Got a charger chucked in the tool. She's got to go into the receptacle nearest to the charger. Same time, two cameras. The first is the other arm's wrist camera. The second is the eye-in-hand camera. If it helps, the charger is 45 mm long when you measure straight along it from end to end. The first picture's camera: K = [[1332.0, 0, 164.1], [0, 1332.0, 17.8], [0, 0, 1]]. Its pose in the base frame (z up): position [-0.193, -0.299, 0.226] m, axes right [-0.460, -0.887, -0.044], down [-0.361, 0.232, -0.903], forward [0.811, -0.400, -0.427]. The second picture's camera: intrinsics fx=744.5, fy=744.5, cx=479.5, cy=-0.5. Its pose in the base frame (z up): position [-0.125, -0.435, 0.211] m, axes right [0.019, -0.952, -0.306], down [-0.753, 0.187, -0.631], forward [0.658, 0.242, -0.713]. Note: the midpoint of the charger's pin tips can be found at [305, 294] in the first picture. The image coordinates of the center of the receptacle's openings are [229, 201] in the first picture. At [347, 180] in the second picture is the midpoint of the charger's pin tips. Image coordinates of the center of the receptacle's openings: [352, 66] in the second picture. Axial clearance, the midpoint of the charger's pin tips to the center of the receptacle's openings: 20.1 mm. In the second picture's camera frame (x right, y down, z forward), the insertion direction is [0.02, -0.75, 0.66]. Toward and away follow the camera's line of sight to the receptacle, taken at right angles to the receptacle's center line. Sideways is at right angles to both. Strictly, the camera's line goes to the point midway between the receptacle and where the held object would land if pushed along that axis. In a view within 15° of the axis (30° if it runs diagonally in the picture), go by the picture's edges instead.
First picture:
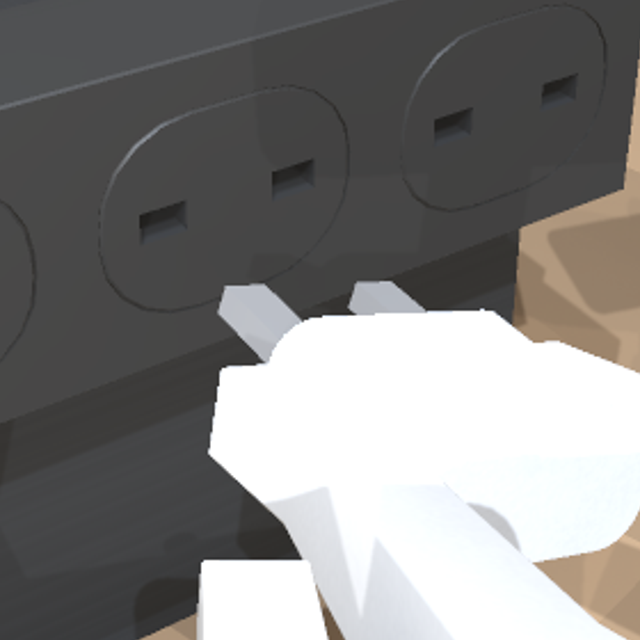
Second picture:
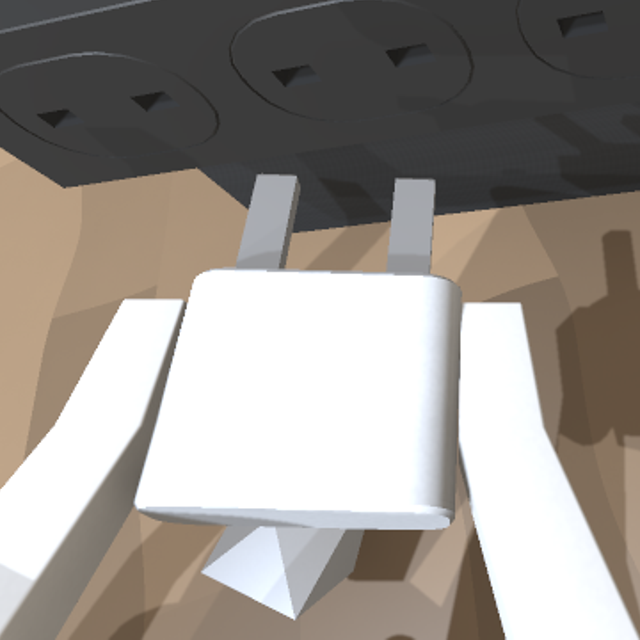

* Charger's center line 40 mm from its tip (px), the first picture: [503, 478]
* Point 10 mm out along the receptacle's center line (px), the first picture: [264, 234]
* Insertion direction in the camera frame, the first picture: [-0.46, -0.36, 0.81]
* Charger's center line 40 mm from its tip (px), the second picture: [305, 468]
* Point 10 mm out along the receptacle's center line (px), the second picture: [344, 114]
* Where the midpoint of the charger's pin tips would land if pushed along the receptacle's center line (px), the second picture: [363, 78]
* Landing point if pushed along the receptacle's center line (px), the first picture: [232, 222]
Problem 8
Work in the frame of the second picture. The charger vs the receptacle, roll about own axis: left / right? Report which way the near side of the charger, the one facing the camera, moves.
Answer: Right
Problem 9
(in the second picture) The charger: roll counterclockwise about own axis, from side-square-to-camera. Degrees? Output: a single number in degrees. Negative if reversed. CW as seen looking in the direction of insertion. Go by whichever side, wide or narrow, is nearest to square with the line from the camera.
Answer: +10
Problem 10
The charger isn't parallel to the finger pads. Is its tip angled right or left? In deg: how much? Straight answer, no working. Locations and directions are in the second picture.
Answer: Right, 1°
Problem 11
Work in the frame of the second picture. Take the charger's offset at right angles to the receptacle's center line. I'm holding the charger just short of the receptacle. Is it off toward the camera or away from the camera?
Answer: It's off away from the camera.
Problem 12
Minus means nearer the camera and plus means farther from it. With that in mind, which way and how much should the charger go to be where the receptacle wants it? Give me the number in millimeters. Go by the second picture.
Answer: -3 mm
